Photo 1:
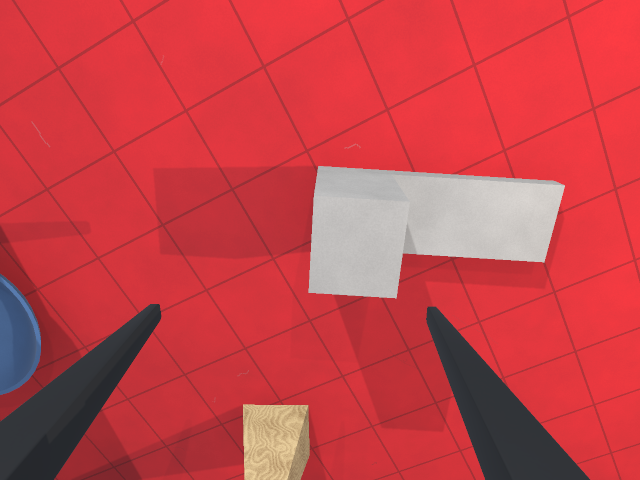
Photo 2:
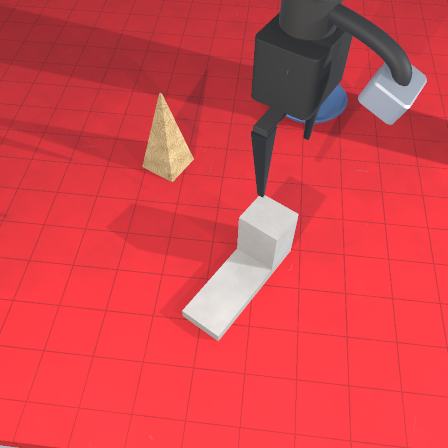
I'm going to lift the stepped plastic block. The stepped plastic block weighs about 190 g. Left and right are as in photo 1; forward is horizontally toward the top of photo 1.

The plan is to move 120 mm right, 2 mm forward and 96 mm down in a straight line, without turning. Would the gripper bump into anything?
Yes.
